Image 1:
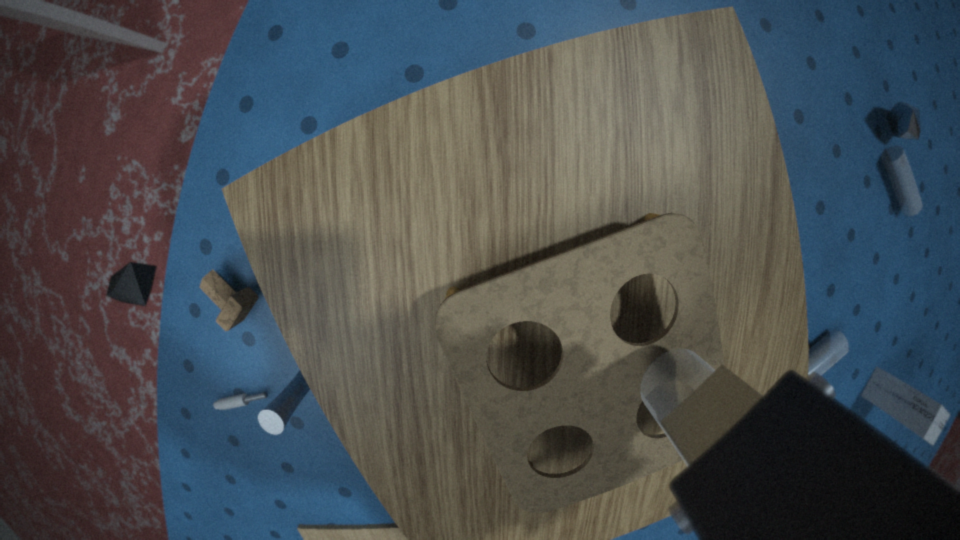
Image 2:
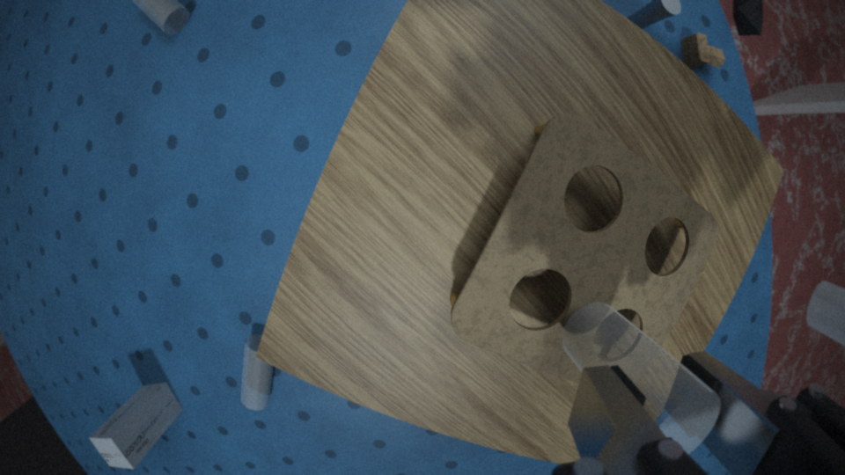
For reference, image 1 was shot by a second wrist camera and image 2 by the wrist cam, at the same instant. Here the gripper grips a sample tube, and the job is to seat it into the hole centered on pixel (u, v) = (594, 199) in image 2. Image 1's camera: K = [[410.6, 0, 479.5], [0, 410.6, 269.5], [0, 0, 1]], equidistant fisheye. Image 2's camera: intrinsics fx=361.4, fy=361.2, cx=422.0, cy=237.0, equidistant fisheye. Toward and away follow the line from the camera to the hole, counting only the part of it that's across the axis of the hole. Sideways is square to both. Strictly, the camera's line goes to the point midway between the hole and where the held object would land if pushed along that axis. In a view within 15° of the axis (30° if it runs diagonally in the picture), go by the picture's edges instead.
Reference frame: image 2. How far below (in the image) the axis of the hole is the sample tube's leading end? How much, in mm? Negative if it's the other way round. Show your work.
Leading end at (589,330), hole at (594,199)
Gap along the axis ≈ 8.9 mm
Pushed straight in, it lands at (579,319)
Its miss has a component of 110.1 px toward the bottom of the picture
Scale that way ≈ 3.02 px/mm
Offset = 110.1 / 3.02 = 36.5 mm
Final answer: 36.5

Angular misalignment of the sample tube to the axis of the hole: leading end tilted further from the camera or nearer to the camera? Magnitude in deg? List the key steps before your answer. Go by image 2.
If it were straight, the sample tube would be seen about 38° from end-on
It's seen about 39° from end-on
Its back end leans 39 - 38 = 1° further from the camera, so its leading end points nearer to the camera
Final answer: 1 degree nearer

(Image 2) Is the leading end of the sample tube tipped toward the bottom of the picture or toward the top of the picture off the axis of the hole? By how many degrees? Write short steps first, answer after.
Leading end at (589,330)
50 mm back along its center line: (678,424)
If it were straight, that would be at (675,426)
The difference has a component of 2.6 px toward the top of the picture
At about 4.53 px/mm, that's 2.6 / 4.53 = 0.6 mm
Its back end leans asin(0.6 / 50) = 1° that way, so its leading end points toward the bottom of the picture
Final answer: 1 degree down
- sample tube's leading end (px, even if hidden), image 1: (672,380)
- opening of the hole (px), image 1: (561,452)
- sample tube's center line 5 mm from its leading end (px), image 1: (679,388)
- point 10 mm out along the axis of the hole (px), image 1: (566,472)
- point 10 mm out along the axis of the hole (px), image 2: (609,203)
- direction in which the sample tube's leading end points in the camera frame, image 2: [-0.03, -0.21, 0.98]
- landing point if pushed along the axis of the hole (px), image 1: (660,367)
